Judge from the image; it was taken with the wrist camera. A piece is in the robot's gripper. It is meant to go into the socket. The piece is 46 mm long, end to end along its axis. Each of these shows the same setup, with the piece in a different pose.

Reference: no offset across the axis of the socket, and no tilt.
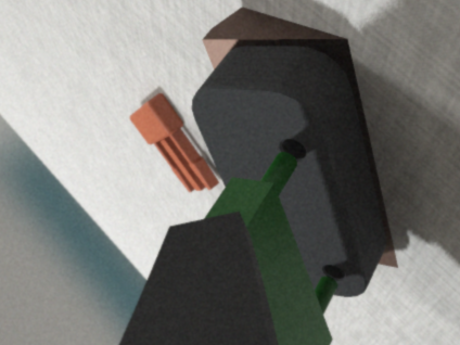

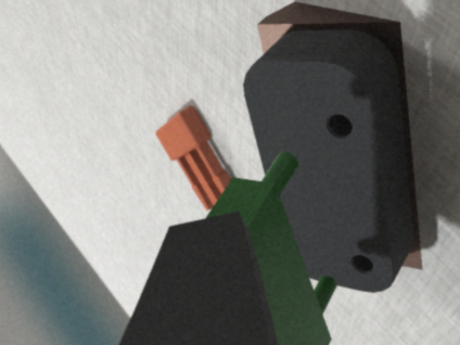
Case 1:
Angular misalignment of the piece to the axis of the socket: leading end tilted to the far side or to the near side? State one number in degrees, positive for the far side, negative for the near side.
-6.9
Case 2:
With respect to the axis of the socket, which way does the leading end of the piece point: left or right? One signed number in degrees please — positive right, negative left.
-4.7
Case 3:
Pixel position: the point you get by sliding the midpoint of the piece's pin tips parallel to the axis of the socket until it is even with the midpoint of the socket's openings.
(333, 192)
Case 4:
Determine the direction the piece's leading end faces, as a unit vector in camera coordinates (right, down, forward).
[0.47, -0.73, 0.50]
